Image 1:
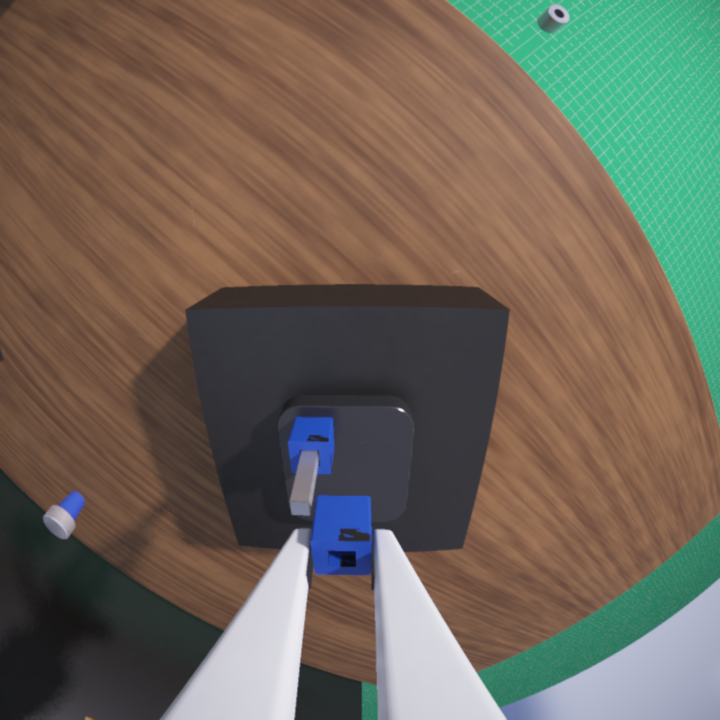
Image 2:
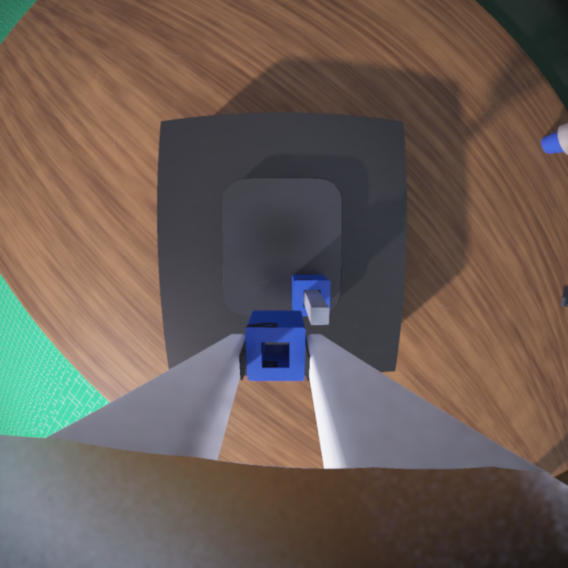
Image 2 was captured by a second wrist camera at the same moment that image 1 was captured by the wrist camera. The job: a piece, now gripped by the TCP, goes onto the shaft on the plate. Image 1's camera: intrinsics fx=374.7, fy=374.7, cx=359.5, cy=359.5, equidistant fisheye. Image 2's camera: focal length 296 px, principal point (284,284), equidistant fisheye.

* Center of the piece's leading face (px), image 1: (343,513)
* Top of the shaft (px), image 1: (299,508)
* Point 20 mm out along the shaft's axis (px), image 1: (291,551)
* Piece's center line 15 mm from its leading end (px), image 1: (342,548)
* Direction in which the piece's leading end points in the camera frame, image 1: [0.00, -0.38, 0.92]
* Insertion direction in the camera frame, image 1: [0.01, -0.38, 0.92]
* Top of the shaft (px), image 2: (320,316)
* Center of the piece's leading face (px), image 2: (276,333)
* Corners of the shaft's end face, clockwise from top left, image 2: (311,307), (329,307), (328,324), (311,324)
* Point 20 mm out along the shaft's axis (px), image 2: (328,334)
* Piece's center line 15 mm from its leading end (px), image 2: (275,349)
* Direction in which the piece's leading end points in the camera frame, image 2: [0.00, -0.17, 0.99]
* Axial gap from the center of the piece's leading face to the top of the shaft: 6.1 mm
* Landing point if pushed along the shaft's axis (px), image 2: (277,328)
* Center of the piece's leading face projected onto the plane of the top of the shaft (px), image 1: (344,501)
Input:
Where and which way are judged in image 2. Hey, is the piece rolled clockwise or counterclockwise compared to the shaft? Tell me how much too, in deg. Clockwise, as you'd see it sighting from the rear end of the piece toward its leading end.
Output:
0.0°
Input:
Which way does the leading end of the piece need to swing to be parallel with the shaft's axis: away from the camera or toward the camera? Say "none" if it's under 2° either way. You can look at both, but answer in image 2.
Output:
none
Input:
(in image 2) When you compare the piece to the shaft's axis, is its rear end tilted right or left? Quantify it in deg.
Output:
Left, 0.5°
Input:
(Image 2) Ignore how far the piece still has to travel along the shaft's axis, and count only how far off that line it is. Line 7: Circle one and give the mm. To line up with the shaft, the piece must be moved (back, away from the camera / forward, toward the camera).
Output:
Forward, toward the camera, 1.3 mm
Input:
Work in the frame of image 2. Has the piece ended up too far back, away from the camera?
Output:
Yes
